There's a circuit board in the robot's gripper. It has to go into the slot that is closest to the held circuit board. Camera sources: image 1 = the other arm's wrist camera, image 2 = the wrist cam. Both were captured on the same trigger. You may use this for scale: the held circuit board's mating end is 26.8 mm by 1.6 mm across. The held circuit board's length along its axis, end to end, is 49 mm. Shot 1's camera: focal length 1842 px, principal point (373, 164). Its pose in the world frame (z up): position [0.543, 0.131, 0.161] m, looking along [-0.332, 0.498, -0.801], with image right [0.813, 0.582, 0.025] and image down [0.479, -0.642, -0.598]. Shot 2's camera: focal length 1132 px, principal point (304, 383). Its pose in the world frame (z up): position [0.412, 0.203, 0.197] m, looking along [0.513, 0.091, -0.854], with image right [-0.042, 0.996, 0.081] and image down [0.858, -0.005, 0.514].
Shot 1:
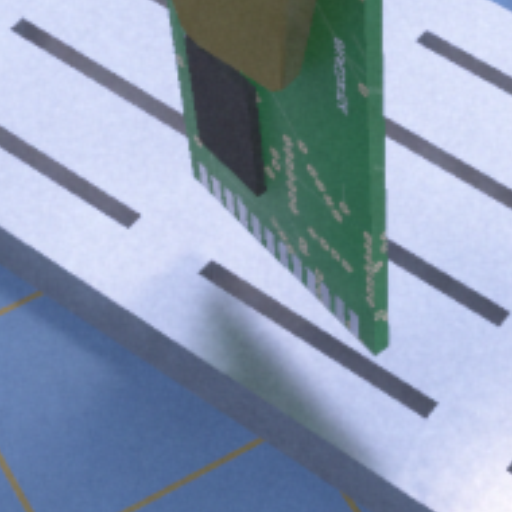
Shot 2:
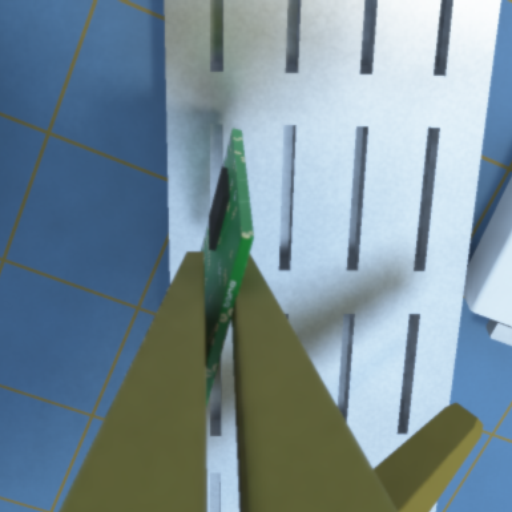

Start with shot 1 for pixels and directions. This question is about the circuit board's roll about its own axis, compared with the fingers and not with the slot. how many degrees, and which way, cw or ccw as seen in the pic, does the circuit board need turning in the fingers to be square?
13.9° ccw
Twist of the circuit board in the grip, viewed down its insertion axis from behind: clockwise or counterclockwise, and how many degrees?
Clockwise 13.9°
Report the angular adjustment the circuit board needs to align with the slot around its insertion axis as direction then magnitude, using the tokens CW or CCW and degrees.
CCW 13.9
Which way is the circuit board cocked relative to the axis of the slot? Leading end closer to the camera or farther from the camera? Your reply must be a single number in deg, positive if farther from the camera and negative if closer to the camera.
-1.7
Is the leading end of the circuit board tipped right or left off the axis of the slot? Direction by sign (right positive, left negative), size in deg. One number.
+2.4
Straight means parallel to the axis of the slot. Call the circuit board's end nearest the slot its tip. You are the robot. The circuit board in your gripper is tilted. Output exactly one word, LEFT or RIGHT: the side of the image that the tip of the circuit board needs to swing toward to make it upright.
LEFT
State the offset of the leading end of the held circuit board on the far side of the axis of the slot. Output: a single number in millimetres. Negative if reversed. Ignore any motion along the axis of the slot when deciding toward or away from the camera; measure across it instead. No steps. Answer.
+1.9
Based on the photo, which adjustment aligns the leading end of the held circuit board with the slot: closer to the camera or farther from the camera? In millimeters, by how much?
closer, 1.9 mm
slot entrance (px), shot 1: (315, 336)
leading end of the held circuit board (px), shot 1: (287, 260)
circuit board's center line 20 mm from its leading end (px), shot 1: (274, 121)
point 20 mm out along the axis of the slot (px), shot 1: (315, 217)
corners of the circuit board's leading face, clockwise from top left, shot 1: (193, 178), (206, 169), (389, 347), (375, 357)
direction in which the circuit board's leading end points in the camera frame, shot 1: [0.02, 0.62, 0.78]
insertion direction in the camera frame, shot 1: [-0.03, 0.60, 0.80]
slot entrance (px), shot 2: (216, 199)
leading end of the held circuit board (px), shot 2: (217, 205)
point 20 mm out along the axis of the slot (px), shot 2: (218, 246)
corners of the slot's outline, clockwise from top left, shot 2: (210, 123), (222, 124), (222, 270), (210, 270)
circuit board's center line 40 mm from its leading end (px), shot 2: (220, 303)
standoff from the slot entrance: 10.5 mm
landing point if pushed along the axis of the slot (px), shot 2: (216, 182)
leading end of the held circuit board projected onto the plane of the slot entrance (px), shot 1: (289, 320)
